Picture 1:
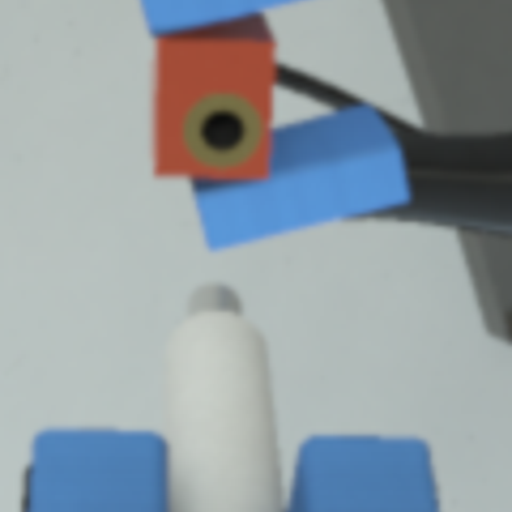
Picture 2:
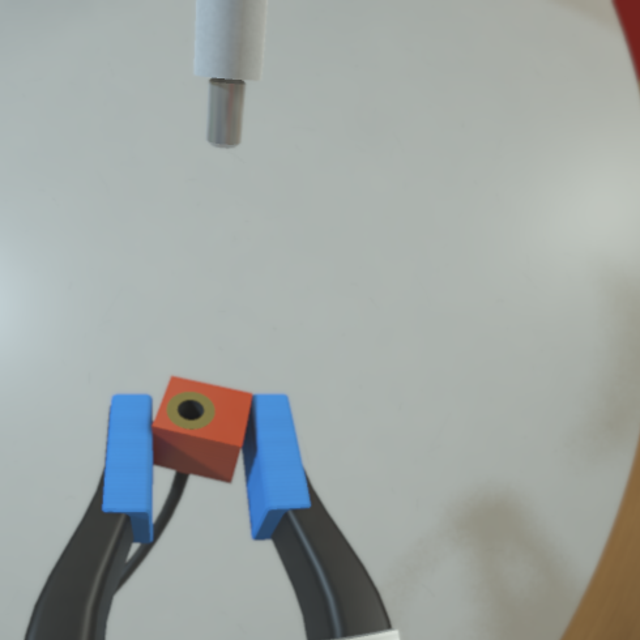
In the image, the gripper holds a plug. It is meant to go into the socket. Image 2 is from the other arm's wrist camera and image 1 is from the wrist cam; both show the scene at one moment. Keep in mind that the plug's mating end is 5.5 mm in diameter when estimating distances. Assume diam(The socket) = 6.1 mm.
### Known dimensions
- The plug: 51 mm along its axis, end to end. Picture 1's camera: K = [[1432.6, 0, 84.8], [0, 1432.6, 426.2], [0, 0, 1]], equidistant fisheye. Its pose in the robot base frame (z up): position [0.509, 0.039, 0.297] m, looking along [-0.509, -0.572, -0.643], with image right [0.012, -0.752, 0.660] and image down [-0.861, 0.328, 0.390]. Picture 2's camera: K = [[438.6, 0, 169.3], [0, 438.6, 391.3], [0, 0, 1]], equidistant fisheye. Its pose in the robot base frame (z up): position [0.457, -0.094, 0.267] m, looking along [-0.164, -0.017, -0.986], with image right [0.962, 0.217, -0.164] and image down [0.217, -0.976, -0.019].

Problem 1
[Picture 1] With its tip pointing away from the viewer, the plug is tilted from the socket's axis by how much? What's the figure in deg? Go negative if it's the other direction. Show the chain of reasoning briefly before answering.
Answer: If it were straight, the plug would be seen about 26° from end-on
It's seen about 27° from end-on
Its rear end leans 27 - 26 = 1° away from the viewer, so its tip points toward the viewer
=> -1

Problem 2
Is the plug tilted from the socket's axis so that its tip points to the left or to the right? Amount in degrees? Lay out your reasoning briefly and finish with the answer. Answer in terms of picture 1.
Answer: Tip at (213, 304)
30 mm back along its center line: (221, 468)
If it were straight, that would be at (239, 462)
The difference has a component of 18.7 px to the left
At about 12.14 px/mm, that's 18.7 / 12.14 = 1.5 mm
Its rear end leans asin(1.5 / 30) = 3° that way, so its tip points to the right
=> 3 degrees right

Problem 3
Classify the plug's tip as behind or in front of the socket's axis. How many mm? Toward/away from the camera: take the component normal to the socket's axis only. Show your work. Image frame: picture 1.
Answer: Picture 1: tip at (213, 304), socket at (222, 130)
Picture 2: tip at (223, 145), socket at (190, 409)
Let g be the gap along the axis, d the offset away from picture 1's camera, and s the offset to the right in picture 1
s ≈ -5.1 mm
In picture 1 it looks 16.7 mm out along the axis: 0.33 g + 0.94 d + 0.04 s = 16.7
In picture 2 it looks 39.9 mm out along the axis: 0.63 g - 0.05 d - 0.77 s = 39.9
Solving: g = 56.9 mm, d = -2.0 mm
=> 2.0 mm in front
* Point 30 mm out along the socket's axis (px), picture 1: (242, 212)
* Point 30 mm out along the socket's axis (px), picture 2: (200, 300)
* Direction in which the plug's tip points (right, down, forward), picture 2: [-0.02, 0.70, 0.71]
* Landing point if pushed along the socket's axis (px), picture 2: (199, 393)
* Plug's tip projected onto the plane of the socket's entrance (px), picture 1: (183, 124)
